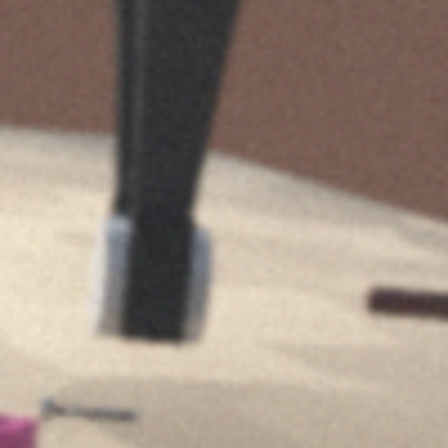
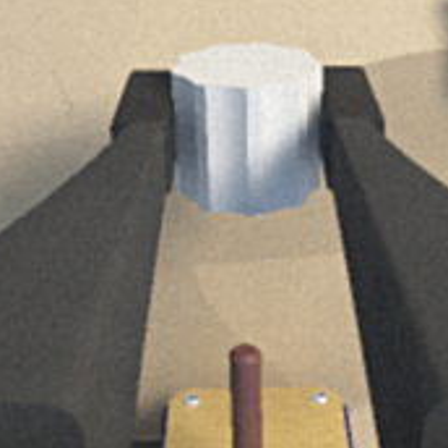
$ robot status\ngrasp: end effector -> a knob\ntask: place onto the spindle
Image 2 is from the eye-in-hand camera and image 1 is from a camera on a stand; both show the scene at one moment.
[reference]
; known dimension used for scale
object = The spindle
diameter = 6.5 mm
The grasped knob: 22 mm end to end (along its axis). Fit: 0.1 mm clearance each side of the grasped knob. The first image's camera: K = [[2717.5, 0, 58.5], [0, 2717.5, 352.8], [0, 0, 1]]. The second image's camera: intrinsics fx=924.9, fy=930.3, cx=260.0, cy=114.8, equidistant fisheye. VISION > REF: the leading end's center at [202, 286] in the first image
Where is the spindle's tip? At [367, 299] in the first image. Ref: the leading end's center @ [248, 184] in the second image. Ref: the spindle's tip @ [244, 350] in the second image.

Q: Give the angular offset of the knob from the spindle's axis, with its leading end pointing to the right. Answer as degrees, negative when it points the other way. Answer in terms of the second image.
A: 0
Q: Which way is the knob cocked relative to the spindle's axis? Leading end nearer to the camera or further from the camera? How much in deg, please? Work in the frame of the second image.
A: 0°
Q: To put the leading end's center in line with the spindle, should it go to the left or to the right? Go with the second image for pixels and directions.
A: left
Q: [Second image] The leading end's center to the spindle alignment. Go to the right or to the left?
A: left
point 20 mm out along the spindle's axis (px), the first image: [274, 291]
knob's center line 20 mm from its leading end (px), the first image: [108, 278]
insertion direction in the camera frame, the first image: [0.99, 0.08, 0.11]
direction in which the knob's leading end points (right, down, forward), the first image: [0.99, 0.08, 0.11]
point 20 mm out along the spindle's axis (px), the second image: [242, 260]
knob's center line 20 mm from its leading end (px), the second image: [246, 77]
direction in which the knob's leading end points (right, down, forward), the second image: [0.01, 0.94, 0.35]
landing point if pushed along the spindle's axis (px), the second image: [251, 348]
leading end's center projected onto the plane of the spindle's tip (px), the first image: [365, 301]
